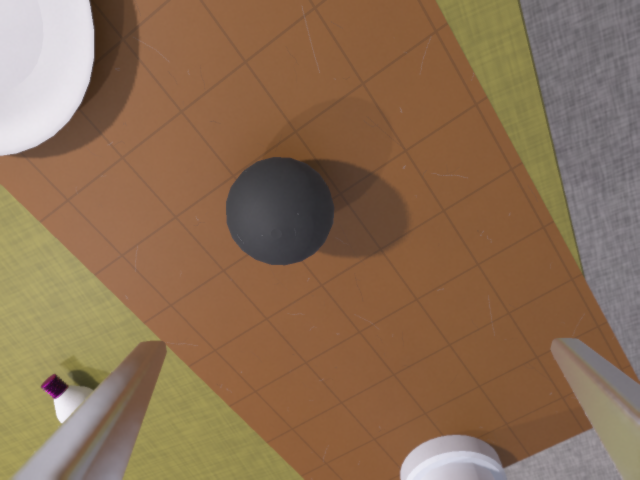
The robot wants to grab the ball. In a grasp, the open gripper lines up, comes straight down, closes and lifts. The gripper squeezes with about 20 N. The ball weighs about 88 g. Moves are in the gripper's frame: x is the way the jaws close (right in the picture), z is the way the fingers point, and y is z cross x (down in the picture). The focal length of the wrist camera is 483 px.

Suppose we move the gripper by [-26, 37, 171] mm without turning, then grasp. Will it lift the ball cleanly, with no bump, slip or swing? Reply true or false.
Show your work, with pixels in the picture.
Open fingertips: [212, 219] and [368, 219]
Their height above the table: 41 mm
Way in: clear.
The fingers overlap it by 25 mm from their tips.
Width at the pads: 62 mm
Once gripped, the pads press on it about 10° from head-on.
Weight: about 88 g
Center of mass: [280, 211], 2 mm horizontally from the middle of where it's gripped
The pads can hold that.
Answer: true

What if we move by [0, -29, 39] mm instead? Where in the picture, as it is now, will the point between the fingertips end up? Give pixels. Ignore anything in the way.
[351, 182]

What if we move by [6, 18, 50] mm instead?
[363, 300]
